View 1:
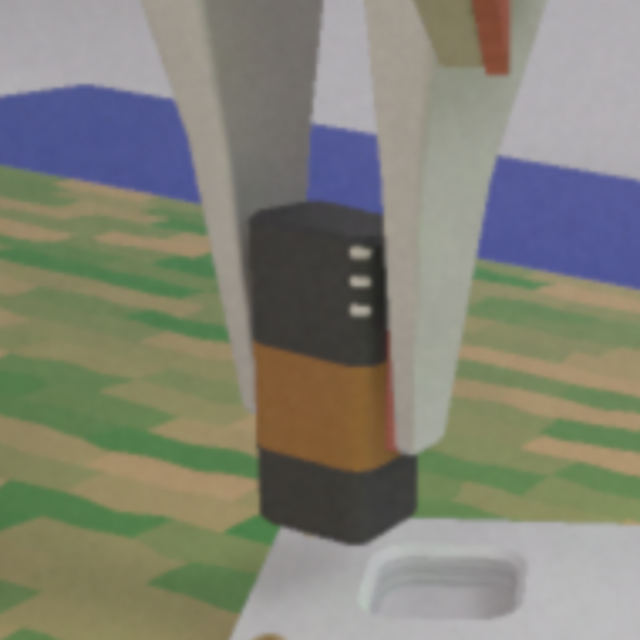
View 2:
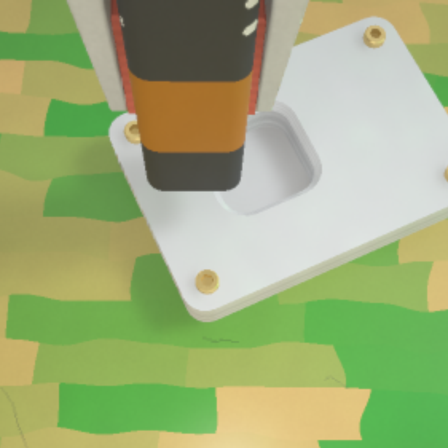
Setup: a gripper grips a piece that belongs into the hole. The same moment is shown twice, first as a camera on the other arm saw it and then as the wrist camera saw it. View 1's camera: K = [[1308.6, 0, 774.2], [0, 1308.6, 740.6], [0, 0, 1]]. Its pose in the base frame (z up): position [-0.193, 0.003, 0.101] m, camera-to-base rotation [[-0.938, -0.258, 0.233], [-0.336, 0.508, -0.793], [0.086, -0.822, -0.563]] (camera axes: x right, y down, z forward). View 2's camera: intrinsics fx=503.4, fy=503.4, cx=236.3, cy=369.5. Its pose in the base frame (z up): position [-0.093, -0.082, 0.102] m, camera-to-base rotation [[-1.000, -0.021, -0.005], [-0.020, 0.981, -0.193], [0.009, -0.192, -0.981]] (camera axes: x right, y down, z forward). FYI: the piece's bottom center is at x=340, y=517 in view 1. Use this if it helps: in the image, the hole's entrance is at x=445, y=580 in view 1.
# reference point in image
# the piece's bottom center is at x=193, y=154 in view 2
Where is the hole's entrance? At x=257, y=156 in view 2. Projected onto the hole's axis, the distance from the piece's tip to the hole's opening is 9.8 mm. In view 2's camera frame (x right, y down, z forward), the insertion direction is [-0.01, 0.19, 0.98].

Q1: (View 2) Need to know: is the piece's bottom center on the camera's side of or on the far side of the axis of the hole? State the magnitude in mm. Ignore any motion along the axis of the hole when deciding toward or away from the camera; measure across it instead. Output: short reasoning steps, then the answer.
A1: View 2: bottom at x=193, y=154, hole at x=257, y=156
View 1: bottom at x=340, y=517, hole at x=445, y=580
Let g be the gap along the axis, d the offset away from view 2's camera, and s the offset to the right in view 2
s ≈ -12.5 mm
In view 2 it looks -0.5 mm out along the axis: 0.56 g + 0.82 d + 0.08 s = -0.5
In view 1 it looks 9.2 mm out along the axis: 0.88 g + 0.4 d - 0.24 s = 9.2
Solving: g = 9.8 mm, d = -6.1 mm
Final answer: Camera's side, 6.1 mm
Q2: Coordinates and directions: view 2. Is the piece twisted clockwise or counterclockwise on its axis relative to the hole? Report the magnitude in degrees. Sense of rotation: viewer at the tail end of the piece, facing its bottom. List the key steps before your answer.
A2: Across its bottom, its midline runs from x=152, y=154 to x=234, y=154
Matched to the hole, that would run from x=155, y=167 to x=230, y=141
So it's rolled about 22° clockwise
Final answer: Clockwise, 22 degrees
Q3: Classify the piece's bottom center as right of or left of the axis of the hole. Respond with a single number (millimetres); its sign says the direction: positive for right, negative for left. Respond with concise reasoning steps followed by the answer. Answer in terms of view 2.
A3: Bottom at x=193, y=154, hole at x=257, y=156
Gap along the axis ≈ 9.8 mm
Pushed straight in, it lands at x=197, y=183
Its miss has a component of 60.5 px left
Scale that way ≈ 4.84 px/mm
Offset = 60.5 / 4.84 = 12.5 mm
Final answer: -12.5
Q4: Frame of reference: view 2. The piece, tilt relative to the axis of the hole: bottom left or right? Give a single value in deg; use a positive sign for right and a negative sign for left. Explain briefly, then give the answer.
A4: Bottom at x=193, y=154
20 mm back along its center line: x=190, y=61
If it were straight, that would be at x=183, y=71
The difference has a component of 7.3 px right
At about 6.78 px/mm, that's 7.3 / 6.78 = 1.1 mm
Its tail end leans asin(1.1 / 20) = 3° that way, so its bottom points left
Final answer: -3
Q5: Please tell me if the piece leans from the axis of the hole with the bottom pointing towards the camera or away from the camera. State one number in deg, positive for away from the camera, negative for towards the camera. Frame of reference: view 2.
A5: -5
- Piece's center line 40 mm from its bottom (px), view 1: x=338, y=221
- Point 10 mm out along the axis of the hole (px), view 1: x=441, y=518
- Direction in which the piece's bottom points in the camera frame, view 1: [-0.16, 0.85, 0.50]
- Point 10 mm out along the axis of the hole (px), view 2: x=259, y=124
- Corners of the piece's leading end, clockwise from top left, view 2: x=151, y=120, x=232, y=120, x=236, y=189, x=152, y=190
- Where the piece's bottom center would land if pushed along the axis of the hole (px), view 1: x=347, y=579
